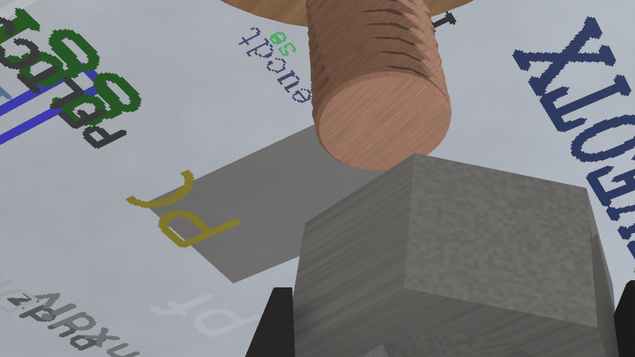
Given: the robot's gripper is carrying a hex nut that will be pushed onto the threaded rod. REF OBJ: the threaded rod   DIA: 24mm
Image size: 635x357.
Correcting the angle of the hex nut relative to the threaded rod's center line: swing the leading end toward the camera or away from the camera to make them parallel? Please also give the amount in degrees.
2 degrees away
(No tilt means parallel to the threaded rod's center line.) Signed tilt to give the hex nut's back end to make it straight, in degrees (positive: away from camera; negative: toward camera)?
-2°
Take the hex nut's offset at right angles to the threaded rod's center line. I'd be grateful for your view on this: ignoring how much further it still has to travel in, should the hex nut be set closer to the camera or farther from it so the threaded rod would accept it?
farther
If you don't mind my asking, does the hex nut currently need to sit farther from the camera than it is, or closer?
farther
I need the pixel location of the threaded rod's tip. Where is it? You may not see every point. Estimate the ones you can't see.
x=383, y=125
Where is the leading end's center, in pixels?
x=459, y=252
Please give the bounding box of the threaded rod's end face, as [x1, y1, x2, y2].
[319, 77, 446, 170]
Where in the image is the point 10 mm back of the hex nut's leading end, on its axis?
x=457, y=313
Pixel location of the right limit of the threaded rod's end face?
x=447, y=115
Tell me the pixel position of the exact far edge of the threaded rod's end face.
x=391, y=169
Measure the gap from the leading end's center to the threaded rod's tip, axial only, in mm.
31.8
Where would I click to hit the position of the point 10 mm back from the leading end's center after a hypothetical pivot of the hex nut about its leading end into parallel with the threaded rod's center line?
x=470, y=311
